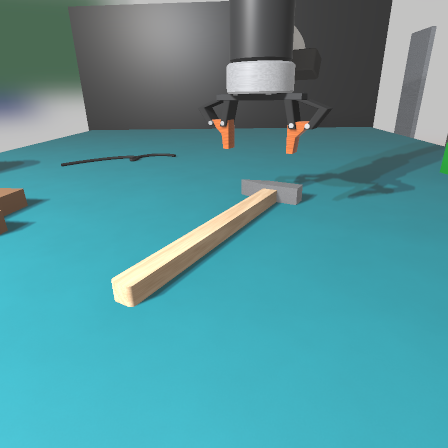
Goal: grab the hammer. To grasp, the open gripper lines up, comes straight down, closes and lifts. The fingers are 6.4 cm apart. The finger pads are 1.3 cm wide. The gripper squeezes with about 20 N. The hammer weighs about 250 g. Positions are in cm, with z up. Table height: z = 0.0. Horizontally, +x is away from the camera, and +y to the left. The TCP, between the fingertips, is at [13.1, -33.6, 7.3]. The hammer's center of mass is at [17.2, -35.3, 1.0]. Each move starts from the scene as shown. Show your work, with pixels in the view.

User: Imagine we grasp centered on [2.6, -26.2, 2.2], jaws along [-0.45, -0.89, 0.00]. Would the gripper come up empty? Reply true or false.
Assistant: Open fingertips: [144, 231] and [211, 246]
Their height above the table: 2.2 cm
Way in: clear.
Between the pads: nothing. They close 0.6 cm short of it.
Answer: true

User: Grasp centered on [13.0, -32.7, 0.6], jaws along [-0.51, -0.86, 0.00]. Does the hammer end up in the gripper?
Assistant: Open fingertips: [224, 206] and [275, 215]
Their height above the table: 0.6 cm
Way in: clear.
The fingers overlap it by 0.9 cm from their tips.
Width at the pads: 1.8 cm
Once gripped, the pads press on it head-on.
Weight: about 250 g
Center of mass: [267, 196], 4.9 cm horizontally from the middle of where it's gripped
The pads can hold that.
Answer: Yes.

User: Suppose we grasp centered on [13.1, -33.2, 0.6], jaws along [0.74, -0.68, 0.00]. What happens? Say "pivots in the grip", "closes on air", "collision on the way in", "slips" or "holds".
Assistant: Open fingertips: [234, 219] and [270, 204]
Their height above the table: 0.6 cm
Way in: a finger hits the hammer at [269, 194].
Answer: collision on the way in

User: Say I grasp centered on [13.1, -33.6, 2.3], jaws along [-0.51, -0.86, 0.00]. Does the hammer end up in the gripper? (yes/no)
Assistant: Open fingertips: [231, 192] and [285, 200]
Their height above the table: 2.3 cm
Way in: clear.
Between the pads: nothing. They close 0.7 cm short of it.
Answer: no

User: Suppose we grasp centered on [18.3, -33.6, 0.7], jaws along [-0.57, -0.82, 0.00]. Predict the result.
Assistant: Open fingertips: [231, 192] and [276, 200]
Their height above the table: 0.7 cm
Way in: clear.
The fingers overlap it by 0.9 cm from their tips.
Width at the pads: 1.8 cm
Once gripped, the pads press on it head-on.
Weight: about 250 g
Center of mass: [267, 196], 0.2 cm horizontally from the middle of where it's gripped
The pads can hold that.
Answer: It's held firmly, and lifts cleanly.
